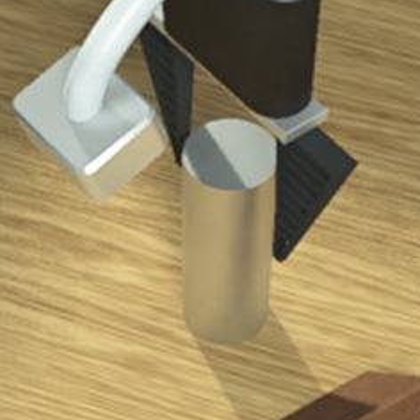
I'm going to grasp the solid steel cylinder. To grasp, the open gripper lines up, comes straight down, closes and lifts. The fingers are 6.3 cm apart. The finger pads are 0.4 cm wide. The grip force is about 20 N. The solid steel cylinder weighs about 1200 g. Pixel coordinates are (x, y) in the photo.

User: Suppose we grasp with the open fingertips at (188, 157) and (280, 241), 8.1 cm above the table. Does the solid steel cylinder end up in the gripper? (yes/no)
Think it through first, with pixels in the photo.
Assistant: Way in: clear.
The fingers overlap it by 3.0 cm from their tips.
Width at the pads: 4.1 cm
Once gripped, the pads press on it head-on.
Weight: about 1200 g
Center of mass: (228, 237), 0.2 cm horizontally from the middle of where it's gripped
The pads can hold that.
Answer: yes
